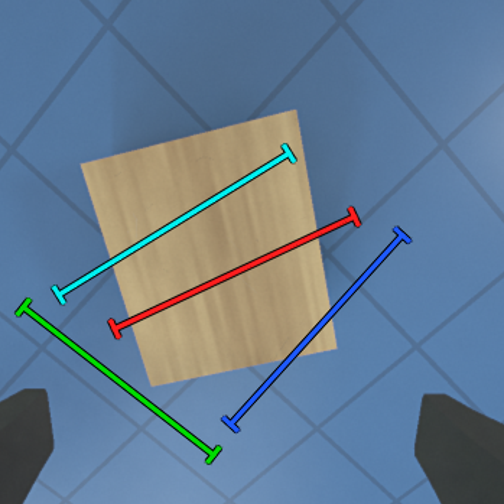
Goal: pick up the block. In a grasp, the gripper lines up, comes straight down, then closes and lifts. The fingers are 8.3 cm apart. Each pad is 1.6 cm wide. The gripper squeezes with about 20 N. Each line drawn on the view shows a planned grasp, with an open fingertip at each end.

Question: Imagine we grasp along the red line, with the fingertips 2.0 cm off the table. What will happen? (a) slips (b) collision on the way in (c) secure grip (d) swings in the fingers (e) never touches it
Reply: c
